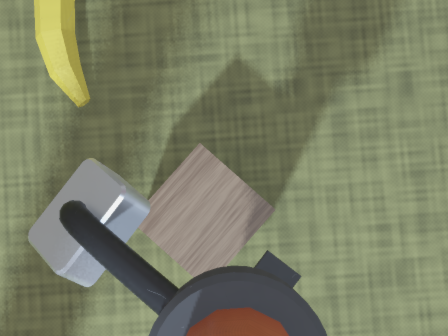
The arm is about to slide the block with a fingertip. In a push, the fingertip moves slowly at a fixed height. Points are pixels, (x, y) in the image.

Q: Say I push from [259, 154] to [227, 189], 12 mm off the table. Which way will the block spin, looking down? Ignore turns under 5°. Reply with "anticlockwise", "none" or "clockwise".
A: none
